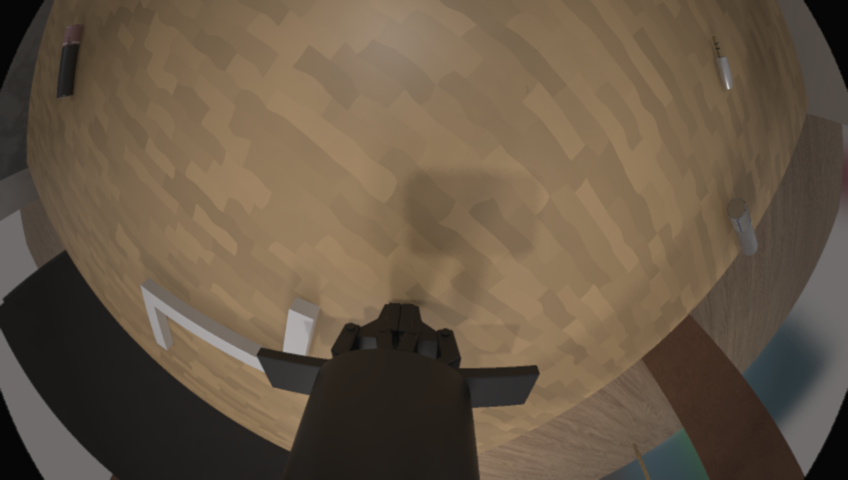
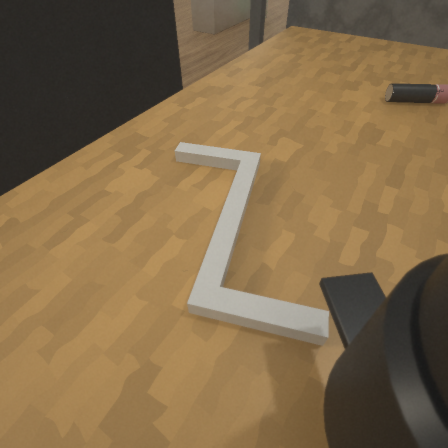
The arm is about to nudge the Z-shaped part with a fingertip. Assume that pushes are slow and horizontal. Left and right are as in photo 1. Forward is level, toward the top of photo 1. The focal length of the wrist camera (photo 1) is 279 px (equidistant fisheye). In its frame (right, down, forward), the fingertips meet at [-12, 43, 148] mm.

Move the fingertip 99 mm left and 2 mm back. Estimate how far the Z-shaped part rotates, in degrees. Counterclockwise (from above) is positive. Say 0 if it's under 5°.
9

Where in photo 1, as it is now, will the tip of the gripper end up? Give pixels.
[249, 309]

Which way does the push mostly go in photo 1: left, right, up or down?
left

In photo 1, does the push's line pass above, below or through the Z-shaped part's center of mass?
Above it
